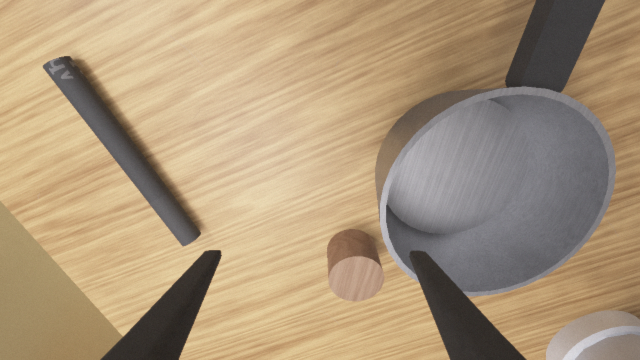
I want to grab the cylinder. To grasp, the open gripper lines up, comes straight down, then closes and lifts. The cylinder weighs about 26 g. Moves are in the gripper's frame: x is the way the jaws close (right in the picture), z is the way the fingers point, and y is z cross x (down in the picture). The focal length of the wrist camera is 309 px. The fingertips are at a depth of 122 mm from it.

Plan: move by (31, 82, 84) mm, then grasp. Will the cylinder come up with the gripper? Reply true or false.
true

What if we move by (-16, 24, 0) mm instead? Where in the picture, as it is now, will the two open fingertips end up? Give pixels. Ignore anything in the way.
(188, 301) and (364, 301)

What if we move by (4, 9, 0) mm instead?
(234, 272) and (417, 273)

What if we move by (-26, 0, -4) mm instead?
(150, 259) and (345, 260)

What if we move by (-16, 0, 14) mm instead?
(194, 234) and (364, 234)
